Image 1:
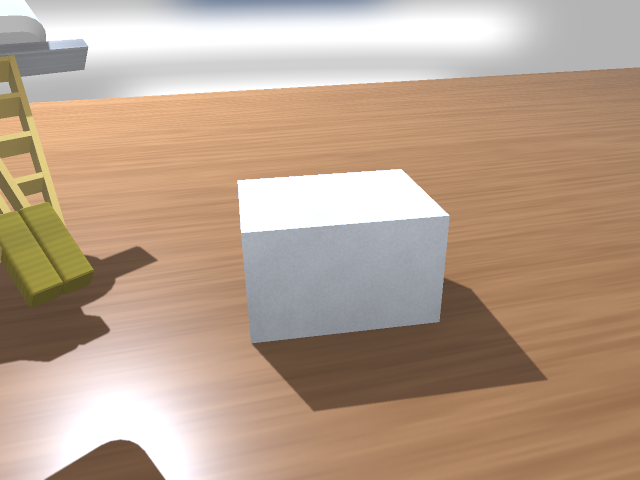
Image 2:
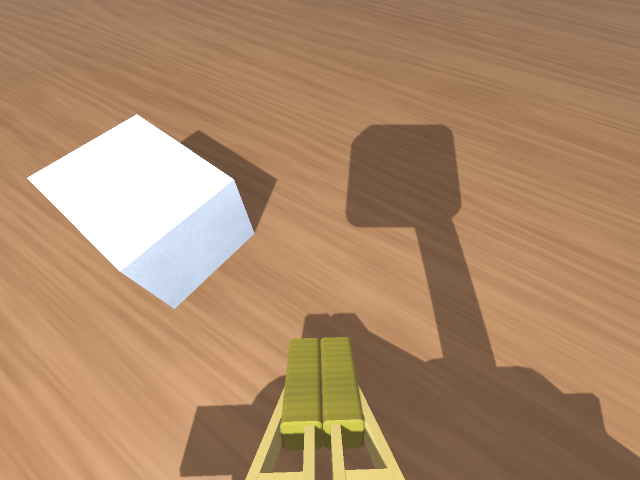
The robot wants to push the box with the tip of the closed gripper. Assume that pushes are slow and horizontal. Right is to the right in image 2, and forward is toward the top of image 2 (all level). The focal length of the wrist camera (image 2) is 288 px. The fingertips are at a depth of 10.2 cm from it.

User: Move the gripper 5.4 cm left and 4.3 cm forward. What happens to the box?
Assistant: It slides along with almost no turn.

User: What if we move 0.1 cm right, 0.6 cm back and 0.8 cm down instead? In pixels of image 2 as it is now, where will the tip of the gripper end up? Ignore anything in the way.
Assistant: (324, 370)

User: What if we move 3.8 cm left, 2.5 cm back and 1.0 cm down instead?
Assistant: (209, 430)
